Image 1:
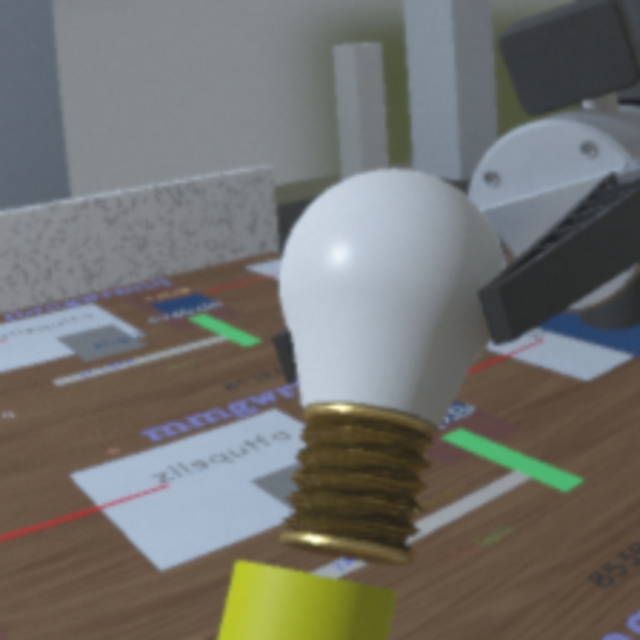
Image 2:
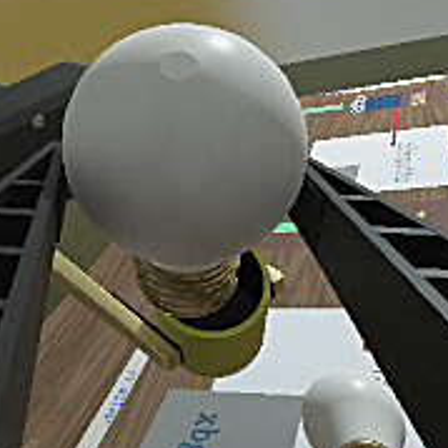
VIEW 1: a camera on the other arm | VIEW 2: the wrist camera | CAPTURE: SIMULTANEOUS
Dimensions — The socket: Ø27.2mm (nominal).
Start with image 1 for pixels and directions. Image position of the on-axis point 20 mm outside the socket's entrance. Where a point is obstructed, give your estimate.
[337, 475]
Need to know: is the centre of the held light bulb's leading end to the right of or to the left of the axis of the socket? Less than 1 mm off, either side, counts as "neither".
Right
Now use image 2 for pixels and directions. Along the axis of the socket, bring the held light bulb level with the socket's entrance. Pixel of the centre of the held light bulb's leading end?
[186, 278]
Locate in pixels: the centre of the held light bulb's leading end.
[185, 270]
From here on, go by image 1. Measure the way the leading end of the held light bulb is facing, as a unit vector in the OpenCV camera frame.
[-0.20, 0.86, -0.46]
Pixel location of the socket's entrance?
[316, 577]
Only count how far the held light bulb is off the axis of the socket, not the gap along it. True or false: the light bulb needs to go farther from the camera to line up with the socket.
True
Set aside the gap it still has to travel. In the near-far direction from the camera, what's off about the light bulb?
It's too near the camera.
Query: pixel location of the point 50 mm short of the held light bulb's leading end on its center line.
[389, 304]
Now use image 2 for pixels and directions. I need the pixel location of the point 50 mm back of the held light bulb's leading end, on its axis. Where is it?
[181, 157]
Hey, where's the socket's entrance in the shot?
[208, 278]
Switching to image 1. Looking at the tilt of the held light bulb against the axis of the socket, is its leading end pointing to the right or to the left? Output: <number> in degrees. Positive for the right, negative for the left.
1
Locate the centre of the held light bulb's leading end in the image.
[345, 555]
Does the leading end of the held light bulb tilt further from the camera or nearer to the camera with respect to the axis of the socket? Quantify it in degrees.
Nearer, 1°
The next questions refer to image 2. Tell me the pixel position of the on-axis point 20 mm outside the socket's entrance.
[207, 241]
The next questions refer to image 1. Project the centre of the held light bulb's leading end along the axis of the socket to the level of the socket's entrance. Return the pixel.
[340, 581]
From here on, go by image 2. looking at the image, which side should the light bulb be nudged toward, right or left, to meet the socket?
right
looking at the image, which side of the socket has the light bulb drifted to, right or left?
left
